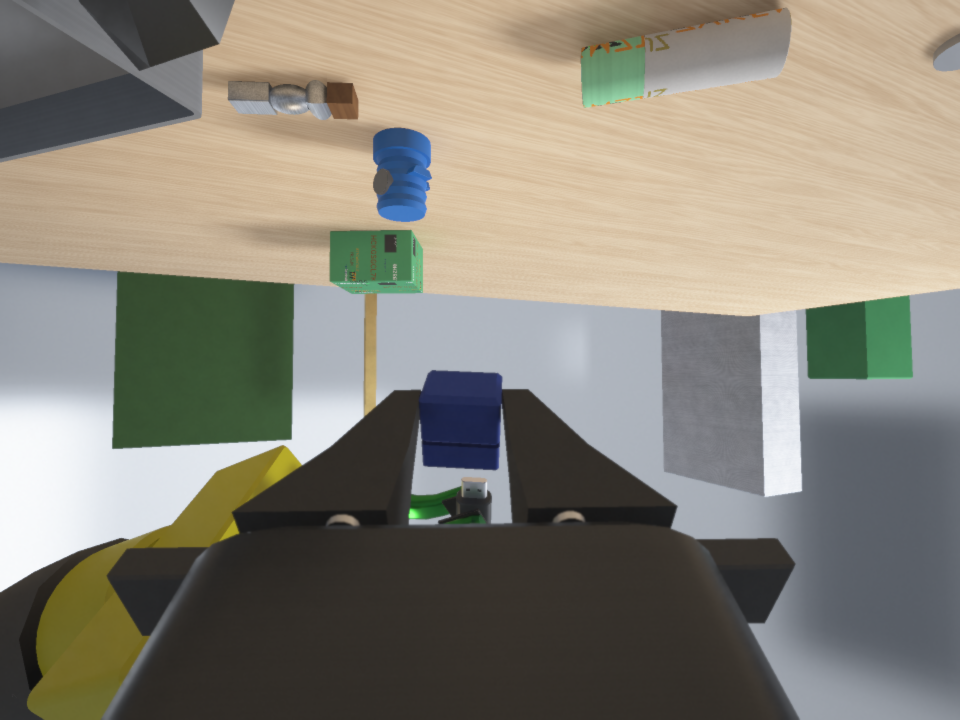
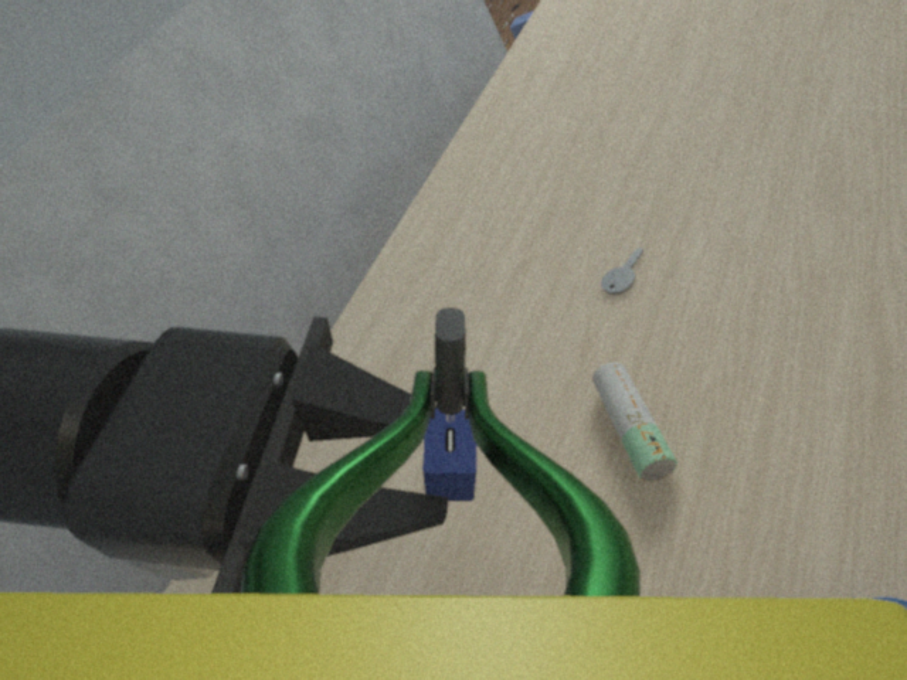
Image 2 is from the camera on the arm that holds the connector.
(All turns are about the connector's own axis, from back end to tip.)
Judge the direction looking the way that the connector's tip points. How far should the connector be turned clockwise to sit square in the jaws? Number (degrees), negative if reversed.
0.0
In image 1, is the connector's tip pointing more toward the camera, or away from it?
toward
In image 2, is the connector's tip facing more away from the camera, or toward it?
away
